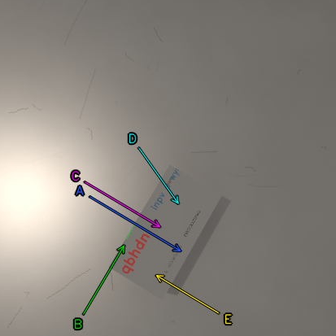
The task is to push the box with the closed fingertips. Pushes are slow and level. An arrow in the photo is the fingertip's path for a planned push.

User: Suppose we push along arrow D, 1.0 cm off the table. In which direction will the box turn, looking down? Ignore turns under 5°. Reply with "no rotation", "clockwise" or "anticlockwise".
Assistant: clockwise
